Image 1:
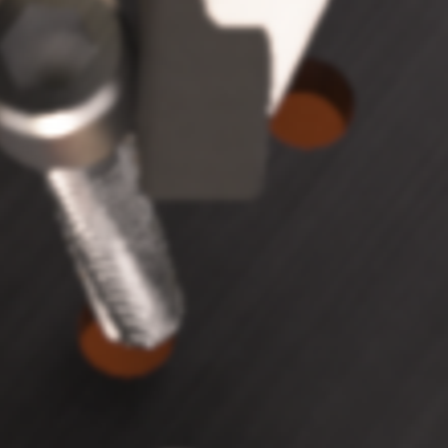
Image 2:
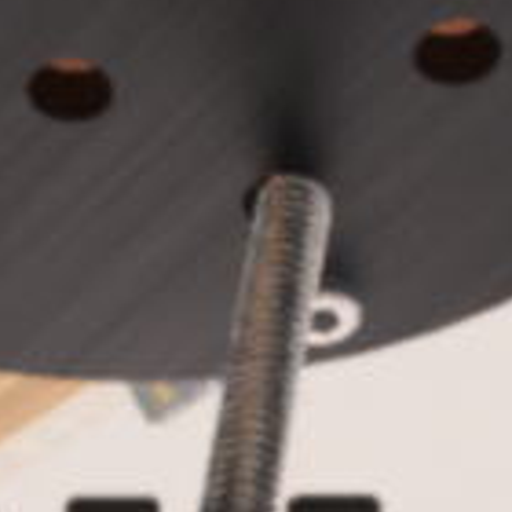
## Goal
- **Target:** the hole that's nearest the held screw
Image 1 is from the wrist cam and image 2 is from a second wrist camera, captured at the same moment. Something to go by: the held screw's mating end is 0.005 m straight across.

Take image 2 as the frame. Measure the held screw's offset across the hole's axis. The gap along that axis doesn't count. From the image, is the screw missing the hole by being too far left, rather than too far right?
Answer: No
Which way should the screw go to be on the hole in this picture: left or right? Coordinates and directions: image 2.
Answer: left
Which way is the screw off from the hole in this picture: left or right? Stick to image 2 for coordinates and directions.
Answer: right
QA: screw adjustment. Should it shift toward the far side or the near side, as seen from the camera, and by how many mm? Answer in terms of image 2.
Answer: Far side, 1.0 mm
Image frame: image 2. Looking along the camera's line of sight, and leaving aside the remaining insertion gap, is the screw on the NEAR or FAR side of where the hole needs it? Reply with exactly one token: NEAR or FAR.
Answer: NEAR
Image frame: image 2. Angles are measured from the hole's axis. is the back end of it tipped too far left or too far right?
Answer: left
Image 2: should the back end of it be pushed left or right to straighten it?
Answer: right
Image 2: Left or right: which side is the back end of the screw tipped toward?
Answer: Left
